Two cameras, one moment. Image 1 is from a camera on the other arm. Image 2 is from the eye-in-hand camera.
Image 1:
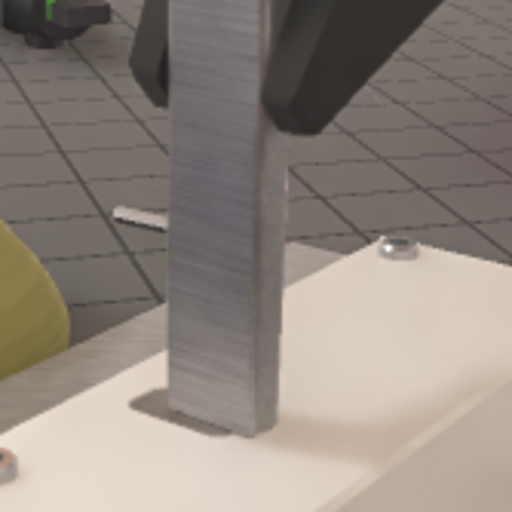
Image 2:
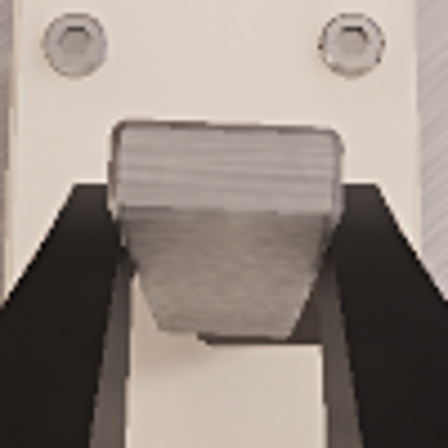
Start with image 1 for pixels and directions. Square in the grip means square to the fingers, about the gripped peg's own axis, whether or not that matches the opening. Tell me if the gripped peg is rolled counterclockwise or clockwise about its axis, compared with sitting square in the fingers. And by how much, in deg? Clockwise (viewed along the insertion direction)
Clockwise, 2°
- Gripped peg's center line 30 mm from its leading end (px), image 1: (228, 113)
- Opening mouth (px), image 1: (190, 410)
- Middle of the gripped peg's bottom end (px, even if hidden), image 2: (225, 305)
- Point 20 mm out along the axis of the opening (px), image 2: (281, 260)
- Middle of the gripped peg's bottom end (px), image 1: (221, 418)
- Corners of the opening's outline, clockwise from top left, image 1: (121, 405), (161, 383), (260, 416), (222, 439)
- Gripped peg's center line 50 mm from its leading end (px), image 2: (225, 179)
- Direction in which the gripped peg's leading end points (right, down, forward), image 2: [0.00, 0.23, 0.97]
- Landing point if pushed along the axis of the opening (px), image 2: (225, 306)

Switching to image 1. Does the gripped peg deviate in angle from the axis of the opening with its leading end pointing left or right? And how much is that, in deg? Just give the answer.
Left, 1°
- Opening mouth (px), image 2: (272, 304)
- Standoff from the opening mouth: 0.0002 m
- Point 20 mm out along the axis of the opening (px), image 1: (189, 218)

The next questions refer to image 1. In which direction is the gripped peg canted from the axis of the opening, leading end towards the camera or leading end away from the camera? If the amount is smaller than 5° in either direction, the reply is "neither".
neither
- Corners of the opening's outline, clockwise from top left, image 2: (193, 265), (351, 265), (352, 343), (193, 344)
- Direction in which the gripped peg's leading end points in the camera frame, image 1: [-0.03, 0.88, 0.47]
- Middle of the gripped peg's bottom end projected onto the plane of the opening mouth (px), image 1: (221, 420)

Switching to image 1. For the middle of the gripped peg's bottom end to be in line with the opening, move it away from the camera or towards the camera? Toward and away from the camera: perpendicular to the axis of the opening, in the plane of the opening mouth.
Away

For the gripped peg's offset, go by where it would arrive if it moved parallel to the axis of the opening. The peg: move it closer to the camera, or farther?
Farther

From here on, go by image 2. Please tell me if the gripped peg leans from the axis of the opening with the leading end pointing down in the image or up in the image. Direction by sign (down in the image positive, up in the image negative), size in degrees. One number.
-1
